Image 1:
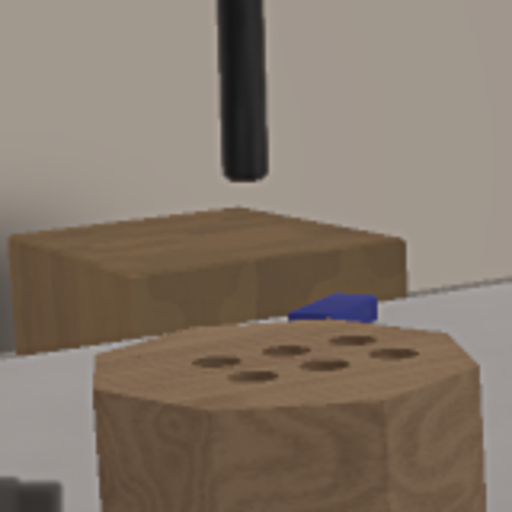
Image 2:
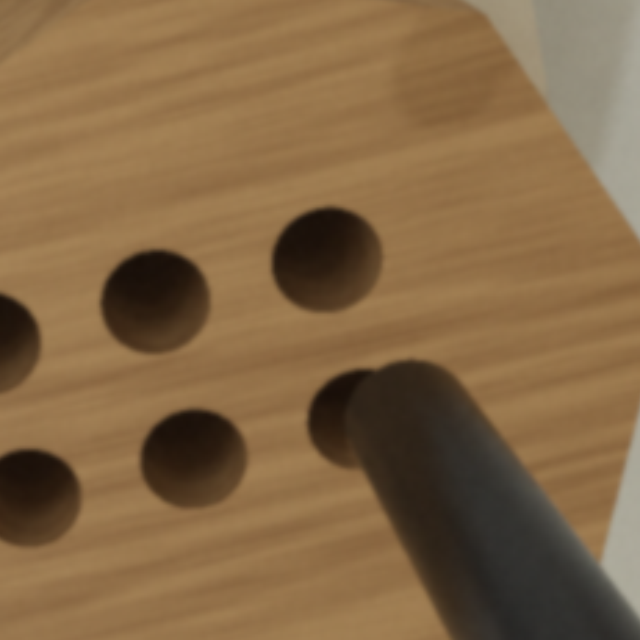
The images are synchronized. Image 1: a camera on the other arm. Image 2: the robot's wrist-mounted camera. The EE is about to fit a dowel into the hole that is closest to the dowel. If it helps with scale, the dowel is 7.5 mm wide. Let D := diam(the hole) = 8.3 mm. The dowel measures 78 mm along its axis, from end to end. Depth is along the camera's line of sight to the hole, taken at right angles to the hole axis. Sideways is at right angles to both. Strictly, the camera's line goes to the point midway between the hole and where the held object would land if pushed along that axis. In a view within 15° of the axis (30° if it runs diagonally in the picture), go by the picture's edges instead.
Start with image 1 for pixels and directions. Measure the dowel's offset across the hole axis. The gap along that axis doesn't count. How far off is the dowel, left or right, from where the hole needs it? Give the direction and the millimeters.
0.8 mm right
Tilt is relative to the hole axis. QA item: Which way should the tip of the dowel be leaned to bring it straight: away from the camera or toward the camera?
The tip should be leaned 3° toward the camera.
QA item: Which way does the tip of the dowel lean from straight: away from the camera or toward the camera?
The tip leans 3° away from the camera.
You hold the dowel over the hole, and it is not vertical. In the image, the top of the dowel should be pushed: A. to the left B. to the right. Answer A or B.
A
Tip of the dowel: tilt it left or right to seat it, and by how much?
Right by 2°
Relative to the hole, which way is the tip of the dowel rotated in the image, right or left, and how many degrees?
Left, 2 degrees
